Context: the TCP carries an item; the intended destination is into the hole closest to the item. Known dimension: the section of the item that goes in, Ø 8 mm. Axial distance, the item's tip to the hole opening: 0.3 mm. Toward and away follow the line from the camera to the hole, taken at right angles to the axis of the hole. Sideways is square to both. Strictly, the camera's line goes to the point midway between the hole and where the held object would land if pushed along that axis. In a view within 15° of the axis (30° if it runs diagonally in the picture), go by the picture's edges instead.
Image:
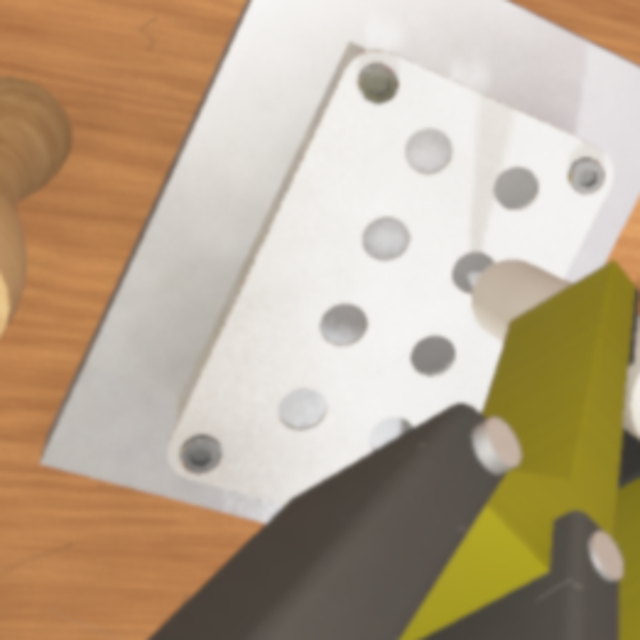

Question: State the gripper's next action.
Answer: Tilt the item's tail end 10° left and 6° away from the camera, pivoting on its leading end. Shift the item 0.7 mm right. Then slide it straight in.

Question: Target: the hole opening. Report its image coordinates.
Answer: (474, 273)

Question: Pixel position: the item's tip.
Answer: (472, 276)

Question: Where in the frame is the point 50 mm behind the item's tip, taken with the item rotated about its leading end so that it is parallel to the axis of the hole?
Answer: (538, 394)

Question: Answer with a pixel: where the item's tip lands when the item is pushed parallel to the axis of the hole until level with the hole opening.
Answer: (471, 275)

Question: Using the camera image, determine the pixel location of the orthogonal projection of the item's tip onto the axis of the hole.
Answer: (474, 273)
